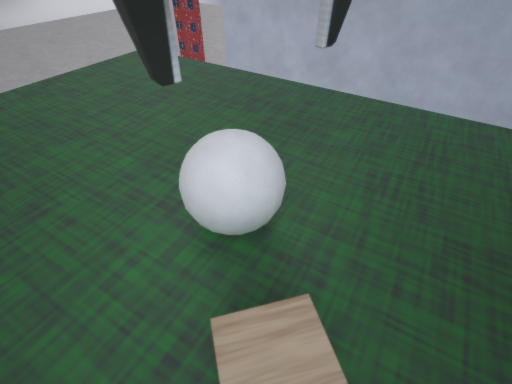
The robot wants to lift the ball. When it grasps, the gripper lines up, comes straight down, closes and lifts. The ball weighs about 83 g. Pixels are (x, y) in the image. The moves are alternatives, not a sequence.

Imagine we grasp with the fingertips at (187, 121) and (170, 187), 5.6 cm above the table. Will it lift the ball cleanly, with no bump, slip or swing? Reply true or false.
false

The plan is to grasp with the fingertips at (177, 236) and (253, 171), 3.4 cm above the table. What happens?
A finger hits the ball on the way in.
